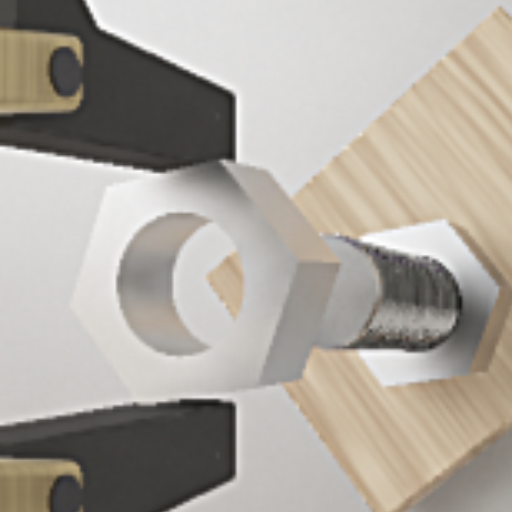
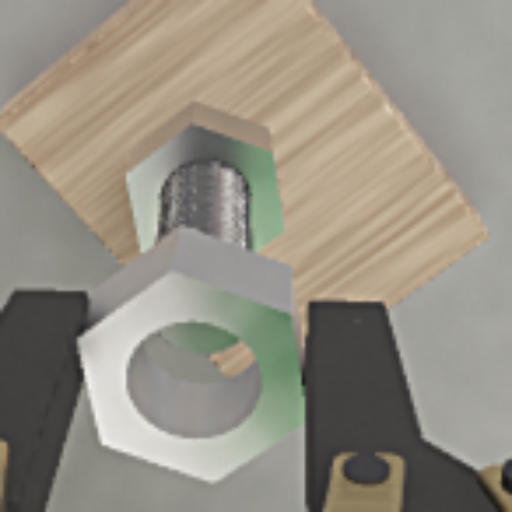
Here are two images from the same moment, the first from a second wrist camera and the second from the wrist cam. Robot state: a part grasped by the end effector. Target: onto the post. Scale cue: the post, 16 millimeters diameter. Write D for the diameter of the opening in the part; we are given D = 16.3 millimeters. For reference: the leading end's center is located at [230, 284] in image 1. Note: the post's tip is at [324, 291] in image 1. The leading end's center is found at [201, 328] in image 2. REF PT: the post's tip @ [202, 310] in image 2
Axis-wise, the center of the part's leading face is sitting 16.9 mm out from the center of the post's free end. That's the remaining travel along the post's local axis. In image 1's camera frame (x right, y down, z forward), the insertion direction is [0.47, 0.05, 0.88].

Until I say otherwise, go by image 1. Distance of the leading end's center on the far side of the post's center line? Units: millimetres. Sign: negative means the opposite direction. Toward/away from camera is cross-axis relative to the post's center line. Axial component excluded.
6

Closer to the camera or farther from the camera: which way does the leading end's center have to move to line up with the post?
closer

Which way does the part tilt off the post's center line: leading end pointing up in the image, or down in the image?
up

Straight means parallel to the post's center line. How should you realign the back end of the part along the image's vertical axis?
Tilt it up
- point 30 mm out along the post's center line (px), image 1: [226, 278]
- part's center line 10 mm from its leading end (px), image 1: [193, 284]
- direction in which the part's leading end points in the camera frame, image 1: [0.47, 0.00, 0.88]
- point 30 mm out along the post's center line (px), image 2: [199, 420]
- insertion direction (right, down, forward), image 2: [-0.02, -0.39, 0.92]
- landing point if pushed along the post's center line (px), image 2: [203, 273]
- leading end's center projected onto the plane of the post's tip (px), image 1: [285, 291]

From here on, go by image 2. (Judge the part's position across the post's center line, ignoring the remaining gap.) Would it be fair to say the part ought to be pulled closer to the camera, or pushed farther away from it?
pushed
